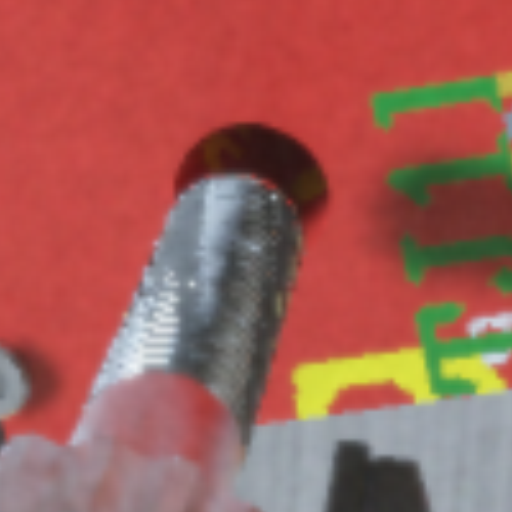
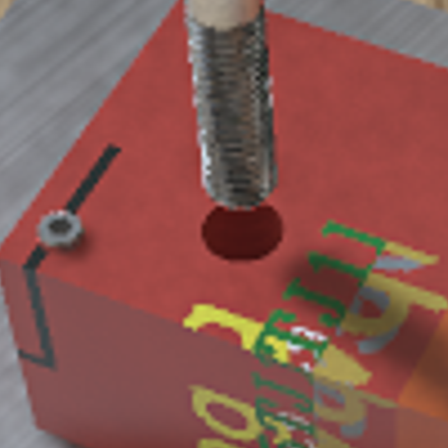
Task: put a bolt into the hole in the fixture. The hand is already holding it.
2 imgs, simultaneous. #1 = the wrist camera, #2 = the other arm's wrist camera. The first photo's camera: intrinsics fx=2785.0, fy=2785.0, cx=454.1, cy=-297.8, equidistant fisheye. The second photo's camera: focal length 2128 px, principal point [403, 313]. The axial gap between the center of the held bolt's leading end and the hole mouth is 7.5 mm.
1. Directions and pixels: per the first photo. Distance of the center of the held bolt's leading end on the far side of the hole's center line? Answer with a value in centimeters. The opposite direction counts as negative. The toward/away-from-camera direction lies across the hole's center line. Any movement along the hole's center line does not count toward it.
0.0
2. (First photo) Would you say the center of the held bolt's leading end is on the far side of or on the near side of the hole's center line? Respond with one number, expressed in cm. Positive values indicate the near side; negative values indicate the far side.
0.0
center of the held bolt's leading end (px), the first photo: [236, 237]
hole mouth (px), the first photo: [251, 197]
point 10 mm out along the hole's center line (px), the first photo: [229, 260]
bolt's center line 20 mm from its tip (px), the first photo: [183, 382]
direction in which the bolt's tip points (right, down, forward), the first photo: [0.05, -0.17, 0.98]
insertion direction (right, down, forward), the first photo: [0.05, -0.17, 0.98]
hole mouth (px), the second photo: [242, 230]
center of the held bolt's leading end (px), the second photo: [241, 183]
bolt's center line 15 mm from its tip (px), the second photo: [232, 88]
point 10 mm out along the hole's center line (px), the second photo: [237, 170]
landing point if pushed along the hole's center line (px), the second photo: [245, 228]
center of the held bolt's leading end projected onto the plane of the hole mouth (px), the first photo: [252, 191]
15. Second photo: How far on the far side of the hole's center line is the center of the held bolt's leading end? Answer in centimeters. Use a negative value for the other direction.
0.0
